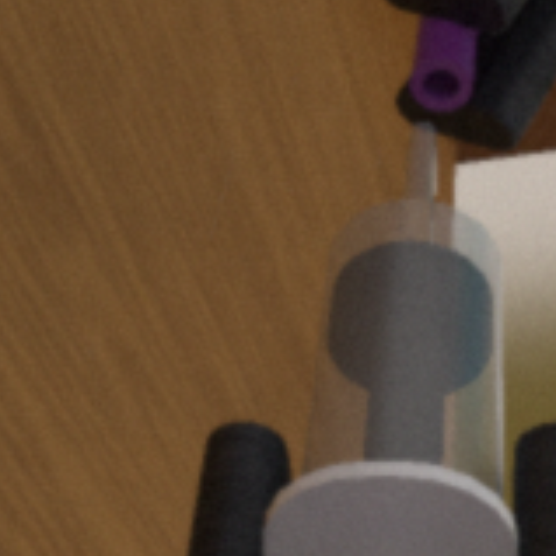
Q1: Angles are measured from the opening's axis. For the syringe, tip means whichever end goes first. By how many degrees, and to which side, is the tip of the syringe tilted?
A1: 2° to the left
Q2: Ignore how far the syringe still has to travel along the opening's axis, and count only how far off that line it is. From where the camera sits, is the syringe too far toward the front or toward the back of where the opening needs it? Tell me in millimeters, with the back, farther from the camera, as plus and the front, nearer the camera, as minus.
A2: +7 mm
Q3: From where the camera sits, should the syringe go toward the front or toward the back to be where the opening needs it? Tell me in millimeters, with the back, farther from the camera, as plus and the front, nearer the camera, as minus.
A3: -7 mm
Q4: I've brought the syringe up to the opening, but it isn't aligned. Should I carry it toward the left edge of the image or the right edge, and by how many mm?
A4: The right edge, 1 mm
